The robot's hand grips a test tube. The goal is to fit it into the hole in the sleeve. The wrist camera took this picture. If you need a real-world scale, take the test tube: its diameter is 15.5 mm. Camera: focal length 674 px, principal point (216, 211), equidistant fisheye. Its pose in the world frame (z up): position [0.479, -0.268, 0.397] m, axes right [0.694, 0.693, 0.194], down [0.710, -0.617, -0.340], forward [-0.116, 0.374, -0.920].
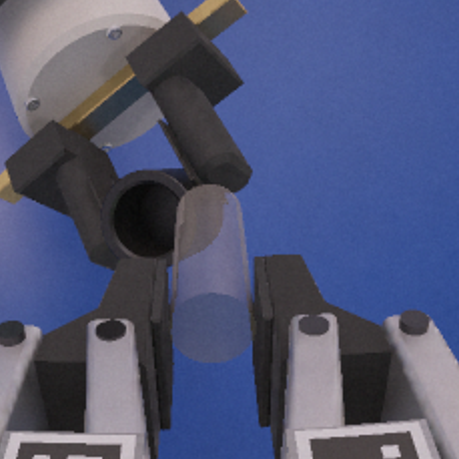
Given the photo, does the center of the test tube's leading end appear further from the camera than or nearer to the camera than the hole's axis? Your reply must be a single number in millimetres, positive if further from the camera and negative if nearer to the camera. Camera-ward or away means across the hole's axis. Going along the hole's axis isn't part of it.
-18.0

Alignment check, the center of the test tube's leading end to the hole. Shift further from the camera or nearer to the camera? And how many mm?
further, 18.0 mm
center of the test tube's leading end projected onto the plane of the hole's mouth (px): (215, 210)

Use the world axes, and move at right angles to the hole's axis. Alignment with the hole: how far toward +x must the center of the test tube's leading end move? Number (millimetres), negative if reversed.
-10.7

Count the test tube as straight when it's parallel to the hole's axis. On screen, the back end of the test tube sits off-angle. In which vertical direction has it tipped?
Down

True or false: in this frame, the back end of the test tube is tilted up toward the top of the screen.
False
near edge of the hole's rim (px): (181, 211)
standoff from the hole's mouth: 5.8 mm
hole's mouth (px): (146, 220)

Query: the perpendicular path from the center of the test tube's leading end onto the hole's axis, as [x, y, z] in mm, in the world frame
[-10.7, -12.0, -8.4]
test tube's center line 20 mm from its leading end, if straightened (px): (185, 219)

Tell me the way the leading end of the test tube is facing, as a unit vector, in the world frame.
[-0.43, 0.59, -0.68]

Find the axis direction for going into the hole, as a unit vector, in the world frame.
[0.00, 0.57, -0.82]
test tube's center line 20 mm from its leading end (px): (210, 253)
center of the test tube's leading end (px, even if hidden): (209, 212)
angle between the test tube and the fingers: 0°

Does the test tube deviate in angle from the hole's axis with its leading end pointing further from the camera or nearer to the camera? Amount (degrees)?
further, 8°

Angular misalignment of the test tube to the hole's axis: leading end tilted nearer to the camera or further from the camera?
further
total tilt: 26°
